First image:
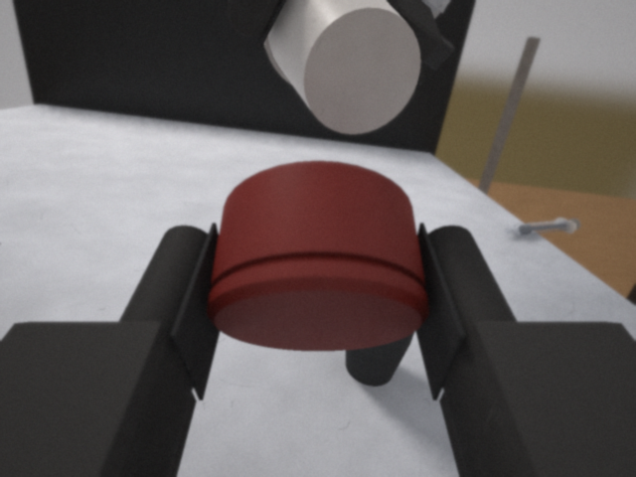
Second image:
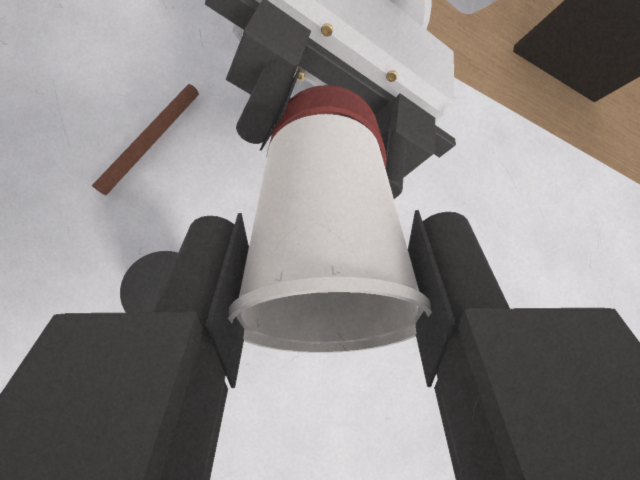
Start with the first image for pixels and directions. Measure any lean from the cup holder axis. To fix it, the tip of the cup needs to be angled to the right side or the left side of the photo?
It needs to be angled to the left side.

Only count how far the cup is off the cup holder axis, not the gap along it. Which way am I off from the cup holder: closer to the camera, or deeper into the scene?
Closer to the camera.

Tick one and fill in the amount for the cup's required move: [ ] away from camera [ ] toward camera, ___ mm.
Away from camera, 14.1 mm

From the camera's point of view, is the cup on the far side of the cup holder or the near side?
The near side

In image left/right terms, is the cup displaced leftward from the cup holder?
No

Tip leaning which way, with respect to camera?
Toward the camera.

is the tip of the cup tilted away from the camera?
no

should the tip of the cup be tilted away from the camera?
yes
